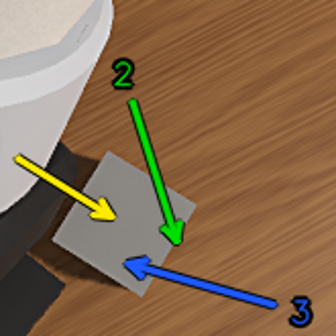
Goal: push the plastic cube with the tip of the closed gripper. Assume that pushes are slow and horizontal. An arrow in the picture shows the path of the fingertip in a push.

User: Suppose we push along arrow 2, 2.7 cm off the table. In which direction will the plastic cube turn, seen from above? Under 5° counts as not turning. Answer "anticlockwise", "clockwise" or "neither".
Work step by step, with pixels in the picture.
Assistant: The push goes from (132, 102) to (176, 241).
In the picture, it goes mostly down.
The center of mass is at (125, 224).
The push's line passes right of the center of mass.
Pushing down, right of the center of mass, turns it clockwise.
Answer: clockwise
